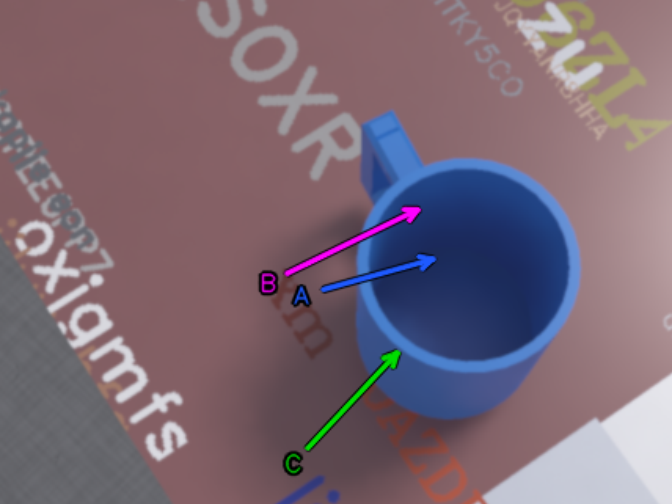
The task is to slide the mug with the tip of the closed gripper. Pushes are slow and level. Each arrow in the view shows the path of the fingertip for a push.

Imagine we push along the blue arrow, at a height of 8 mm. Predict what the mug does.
It slides, and turns clockwise by about 25° (seen from above).
